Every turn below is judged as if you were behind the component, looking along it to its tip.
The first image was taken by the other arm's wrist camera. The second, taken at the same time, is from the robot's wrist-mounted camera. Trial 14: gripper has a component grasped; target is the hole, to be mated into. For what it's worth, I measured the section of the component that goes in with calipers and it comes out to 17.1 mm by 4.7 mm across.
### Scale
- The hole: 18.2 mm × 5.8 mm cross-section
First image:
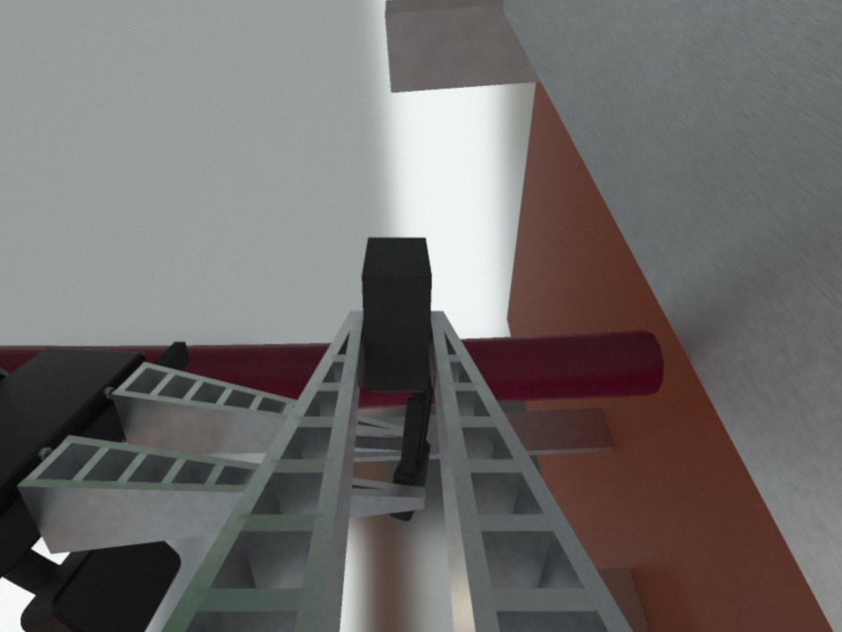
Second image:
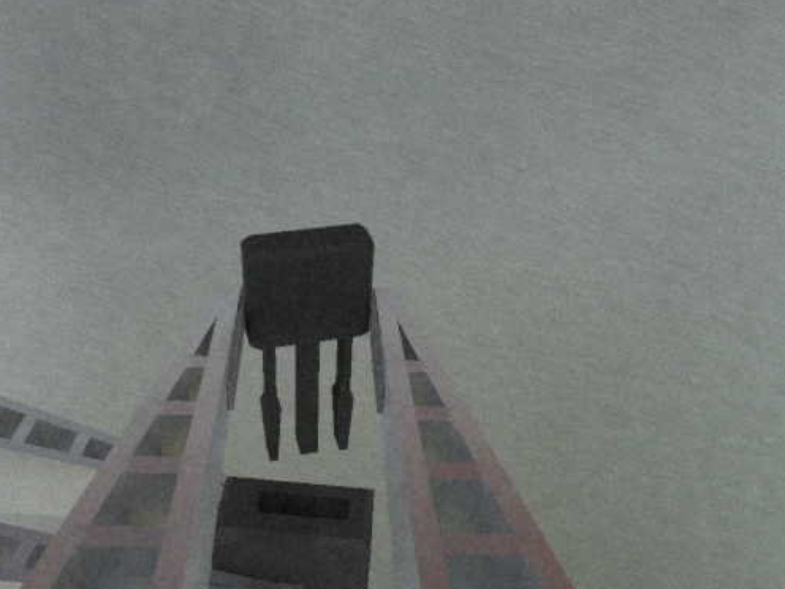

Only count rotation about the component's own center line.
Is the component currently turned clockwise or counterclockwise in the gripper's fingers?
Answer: Counterclockwise
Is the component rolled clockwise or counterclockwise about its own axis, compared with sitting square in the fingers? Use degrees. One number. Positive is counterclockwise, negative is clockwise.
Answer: 13
